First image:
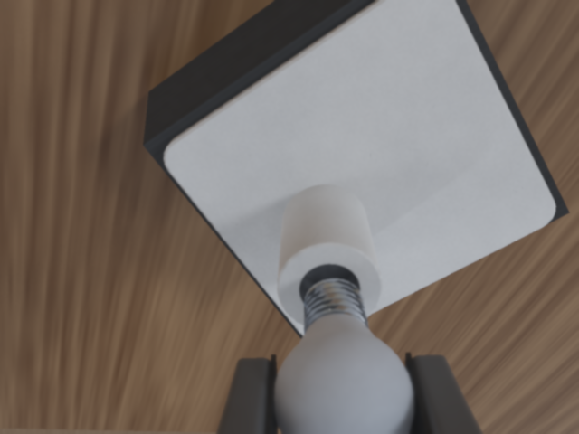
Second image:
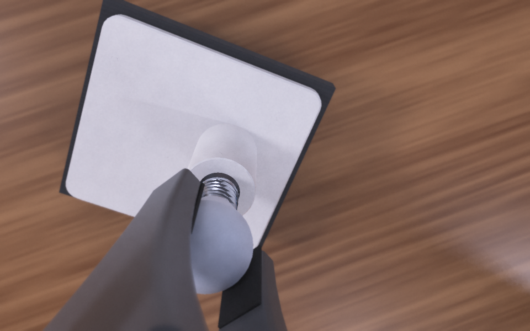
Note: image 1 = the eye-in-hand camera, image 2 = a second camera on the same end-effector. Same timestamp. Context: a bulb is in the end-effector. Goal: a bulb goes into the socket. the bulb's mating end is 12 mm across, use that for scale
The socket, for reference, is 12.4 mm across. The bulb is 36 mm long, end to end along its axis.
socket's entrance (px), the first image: (329, 290)
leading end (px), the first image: (333, 302)
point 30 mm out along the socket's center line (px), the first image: (338, 401)
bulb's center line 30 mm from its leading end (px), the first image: (345, 422)
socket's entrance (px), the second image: (218, 191)
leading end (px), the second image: (217, 194)
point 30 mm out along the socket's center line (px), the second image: (206, 252)
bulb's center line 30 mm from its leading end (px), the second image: (204, 257)
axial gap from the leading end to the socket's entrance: 3.5 mm
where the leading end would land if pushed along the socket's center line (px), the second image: (219, 189)
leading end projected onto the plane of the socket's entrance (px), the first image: (332, 292)
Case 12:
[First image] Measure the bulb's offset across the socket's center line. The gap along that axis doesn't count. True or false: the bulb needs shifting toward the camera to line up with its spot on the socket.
True
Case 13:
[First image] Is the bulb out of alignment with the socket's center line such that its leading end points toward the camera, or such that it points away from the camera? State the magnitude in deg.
0°
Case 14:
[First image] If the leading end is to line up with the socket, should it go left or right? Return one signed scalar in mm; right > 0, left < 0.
-0.5
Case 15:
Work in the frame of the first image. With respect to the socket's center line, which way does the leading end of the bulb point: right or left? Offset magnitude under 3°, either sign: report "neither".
neither
